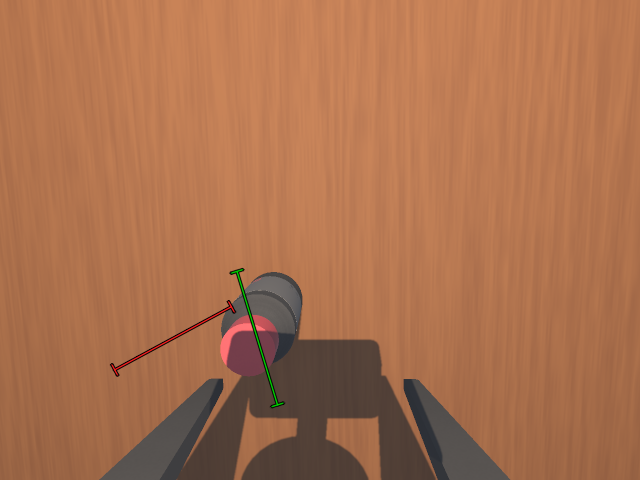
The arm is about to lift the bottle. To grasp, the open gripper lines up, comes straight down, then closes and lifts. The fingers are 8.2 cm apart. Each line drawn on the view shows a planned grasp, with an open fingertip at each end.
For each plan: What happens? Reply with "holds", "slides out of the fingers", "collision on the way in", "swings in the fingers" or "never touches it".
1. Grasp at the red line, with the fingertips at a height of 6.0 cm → collision on the way in
